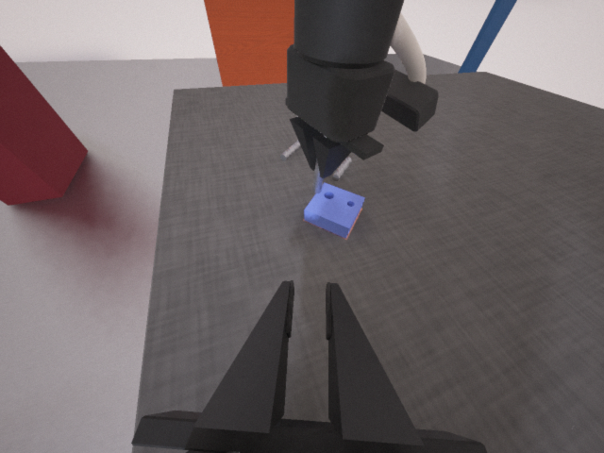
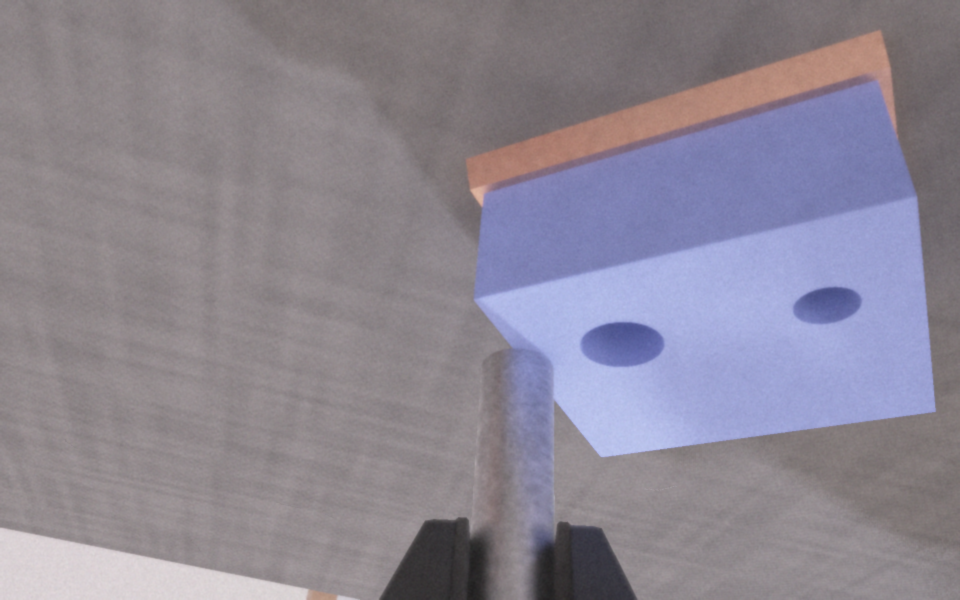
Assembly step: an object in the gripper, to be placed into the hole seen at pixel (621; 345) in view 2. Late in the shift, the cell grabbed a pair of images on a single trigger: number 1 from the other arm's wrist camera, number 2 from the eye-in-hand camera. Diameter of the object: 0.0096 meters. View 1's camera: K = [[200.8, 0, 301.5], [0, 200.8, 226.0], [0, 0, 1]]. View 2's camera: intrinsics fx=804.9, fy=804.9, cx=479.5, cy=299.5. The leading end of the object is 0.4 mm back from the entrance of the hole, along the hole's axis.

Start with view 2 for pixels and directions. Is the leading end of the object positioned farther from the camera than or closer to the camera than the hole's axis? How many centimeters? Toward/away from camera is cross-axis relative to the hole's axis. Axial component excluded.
Farther, 0.56 cm
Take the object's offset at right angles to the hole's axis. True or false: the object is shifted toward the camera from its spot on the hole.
False
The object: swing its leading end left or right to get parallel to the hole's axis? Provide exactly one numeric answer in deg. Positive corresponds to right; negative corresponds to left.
1
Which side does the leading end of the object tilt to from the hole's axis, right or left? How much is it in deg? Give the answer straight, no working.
Left, 1°
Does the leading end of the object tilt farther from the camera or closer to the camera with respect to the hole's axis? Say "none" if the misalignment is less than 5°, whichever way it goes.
none
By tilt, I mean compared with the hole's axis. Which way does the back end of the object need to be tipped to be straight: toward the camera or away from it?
The back end needs to be tipped away from the camera.
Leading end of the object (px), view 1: [316, 190]
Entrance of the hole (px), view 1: [329, 195]
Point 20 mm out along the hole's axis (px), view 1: [331, 180]
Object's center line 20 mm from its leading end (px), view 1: [319, 175]
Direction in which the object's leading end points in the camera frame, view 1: [-0.06, 0.60, 0.80]
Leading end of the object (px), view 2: [517, 369]
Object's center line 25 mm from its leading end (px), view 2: [511, 554]
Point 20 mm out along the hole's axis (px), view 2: [627, 497]
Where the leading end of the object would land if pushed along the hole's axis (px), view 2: [517, 366]
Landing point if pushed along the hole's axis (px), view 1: [316, 190]
